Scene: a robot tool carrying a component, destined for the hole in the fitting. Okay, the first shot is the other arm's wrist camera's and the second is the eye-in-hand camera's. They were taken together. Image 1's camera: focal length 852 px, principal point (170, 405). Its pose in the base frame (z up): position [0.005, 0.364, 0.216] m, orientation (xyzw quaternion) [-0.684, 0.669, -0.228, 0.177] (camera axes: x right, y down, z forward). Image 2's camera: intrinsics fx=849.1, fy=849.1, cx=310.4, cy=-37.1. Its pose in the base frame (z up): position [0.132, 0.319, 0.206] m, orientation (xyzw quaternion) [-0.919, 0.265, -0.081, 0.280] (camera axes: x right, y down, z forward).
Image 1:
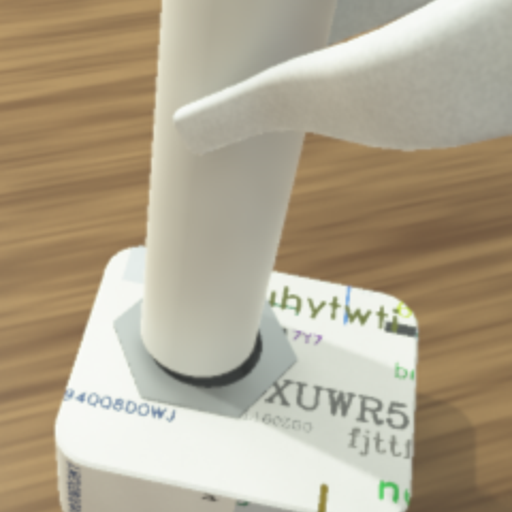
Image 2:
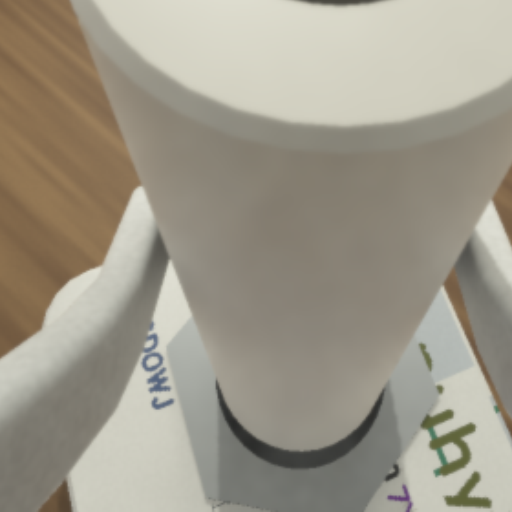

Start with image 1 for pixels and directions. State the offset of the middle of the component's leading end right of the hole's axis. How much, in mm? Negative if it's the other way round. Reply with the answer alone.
-2.1
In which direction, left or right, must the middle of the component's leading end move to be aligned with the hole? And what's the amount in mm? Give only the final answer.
2.1 mm right
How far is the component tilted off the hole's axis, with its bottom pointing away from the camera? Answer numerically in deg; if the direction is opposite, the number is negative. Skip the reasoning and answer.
-2
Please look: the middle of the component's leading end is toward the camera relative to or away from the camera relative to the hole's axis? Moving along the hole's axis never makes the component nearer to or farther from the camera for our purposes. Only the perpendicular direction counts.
away
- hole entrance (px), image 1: (204, 340)
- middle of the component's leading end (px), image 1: (198, 330)
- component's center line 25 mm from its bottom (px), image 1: (208, 263)
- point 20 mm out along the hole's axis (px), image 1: (213, 290)
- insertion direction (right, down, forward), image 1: [-0.07, 0.55, 0.83]
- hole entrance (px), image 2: (300, 370)
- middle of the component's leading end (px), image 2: (300, 354)
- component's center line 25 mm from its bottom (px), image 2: (303, 322)
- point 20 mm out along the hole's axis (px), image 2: (299, 350)
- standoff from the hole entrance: 2.3 mm
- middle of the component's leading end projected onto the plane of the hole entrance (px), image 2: (301, 356)
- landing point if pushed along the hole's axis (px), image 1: (197, 335)
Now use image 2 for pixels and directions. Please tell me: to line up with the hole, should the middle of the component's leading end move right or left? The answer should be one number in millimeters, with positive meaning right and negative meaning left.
0.0
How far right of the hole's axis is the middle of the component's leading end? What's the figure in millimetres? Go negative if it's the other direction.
0.0
